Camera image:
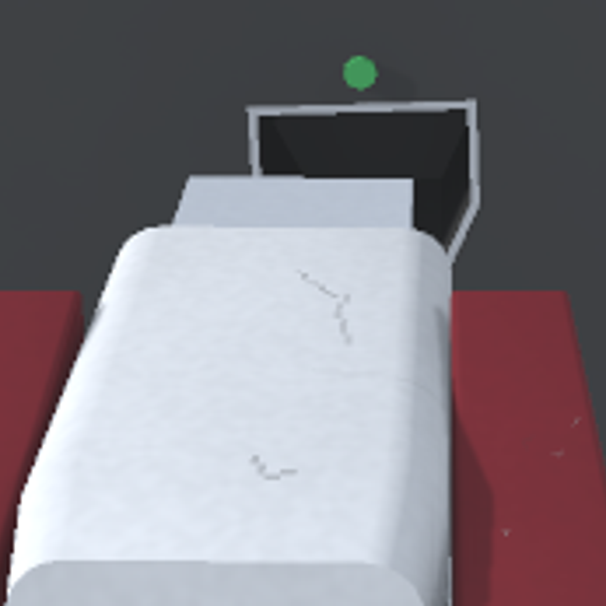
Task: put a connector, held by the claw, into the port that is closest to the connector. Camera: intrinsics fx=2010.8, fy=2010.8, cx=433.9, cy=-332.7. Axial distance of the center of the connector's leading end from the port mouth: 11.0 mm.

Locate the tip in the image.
[301, 263]
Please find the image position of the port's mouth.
[366, 190]
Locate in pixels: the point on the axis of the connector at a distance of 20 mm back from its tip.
[268, 443]
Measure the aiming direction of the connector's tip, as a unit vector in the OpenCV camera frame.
[0.02, -0.14, 0.99]
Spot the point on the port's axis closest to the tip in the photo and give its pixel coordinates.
[360, 288]
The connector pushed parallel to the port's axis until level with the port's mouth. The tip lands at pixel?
[312, 167]
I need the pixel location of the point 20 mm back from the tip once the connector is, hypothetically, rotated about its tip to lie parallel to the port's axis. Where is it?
[275, 493]
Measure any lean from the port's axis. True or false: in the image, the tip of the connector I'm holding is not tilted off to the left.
True
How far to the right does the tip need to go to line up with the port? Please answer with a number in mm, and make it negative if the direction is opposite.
3
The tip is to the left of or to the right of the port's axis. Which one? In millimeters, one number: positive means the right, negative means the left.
-3
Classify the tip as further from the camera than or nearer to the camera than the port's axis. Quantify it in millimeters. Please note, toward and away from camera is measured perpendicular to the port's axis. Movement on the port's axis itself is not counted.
1 mm nearer
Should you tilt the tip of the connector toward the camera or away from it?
toward
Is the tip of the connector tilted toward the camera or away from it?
away
